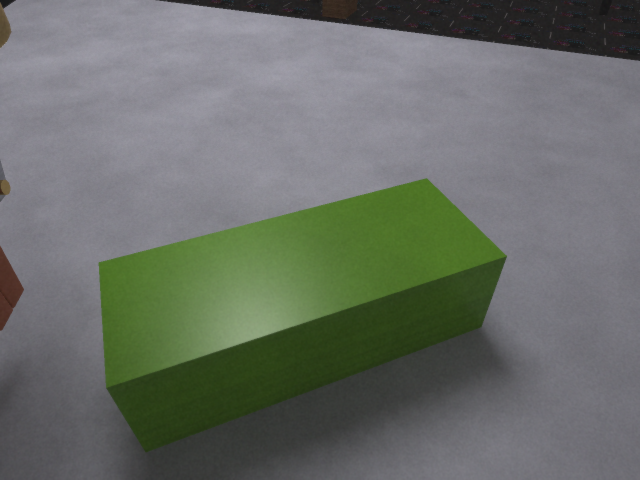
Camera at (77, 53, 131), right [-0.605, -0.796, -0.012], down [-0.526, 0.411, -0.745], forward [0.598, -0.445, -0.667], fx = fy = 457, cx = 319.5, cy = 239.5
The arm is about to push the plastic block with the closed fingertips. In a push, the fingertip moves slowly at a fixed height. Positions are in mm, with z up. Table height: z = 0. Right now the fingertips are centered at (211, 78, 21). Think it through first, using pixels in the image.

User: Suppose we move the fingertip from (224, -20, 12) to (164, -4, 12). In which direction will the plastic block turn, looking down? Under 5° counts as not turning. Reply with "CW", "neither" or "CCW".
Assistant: Center of mass: (304, 297)
Path: (251, 197) to (300, 297)
The line of the push goes through the center of mass.
That leaves almost no lever to turn it.
Answer: neither
